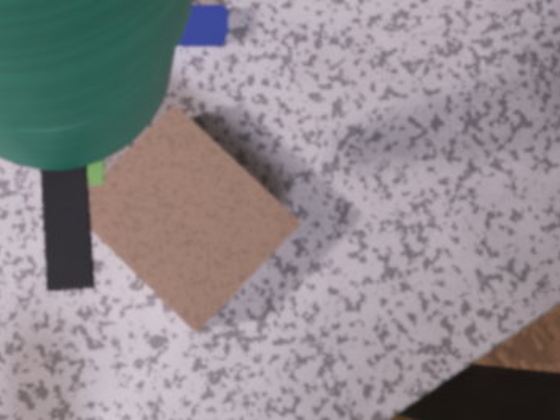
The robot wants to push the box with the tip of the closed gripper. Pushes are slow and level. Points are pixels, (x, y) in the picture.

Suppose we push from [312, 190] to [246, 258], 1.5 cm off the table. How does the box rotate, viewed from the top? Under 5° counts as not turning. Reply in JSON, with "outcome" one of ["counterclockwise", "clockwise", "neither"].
{"outcome": "clockwise"}
